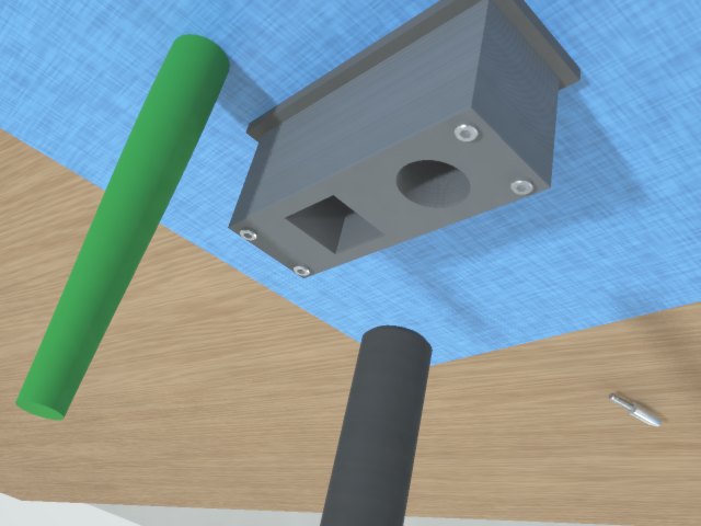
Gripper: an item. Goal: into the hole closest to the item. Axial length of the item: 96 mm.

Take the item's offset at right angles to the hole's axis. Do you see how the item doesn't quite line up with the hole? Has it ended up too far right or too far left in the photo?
It's ended up too far left.

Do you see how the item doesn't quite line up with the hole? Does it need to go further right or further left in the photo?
It needs to go further right.
